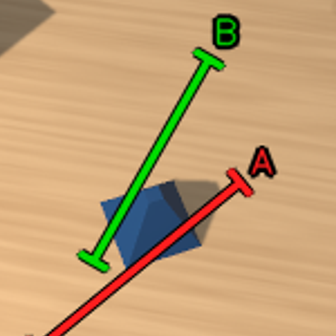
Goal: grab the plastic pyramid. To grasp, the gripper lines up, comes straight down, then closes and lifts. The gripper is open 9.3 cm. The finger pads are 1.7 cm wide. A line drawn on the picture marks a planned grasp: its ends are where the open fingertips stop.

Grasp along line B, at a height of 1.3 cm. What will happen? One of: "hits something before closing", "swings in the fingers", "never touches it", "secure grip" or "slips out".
slips out
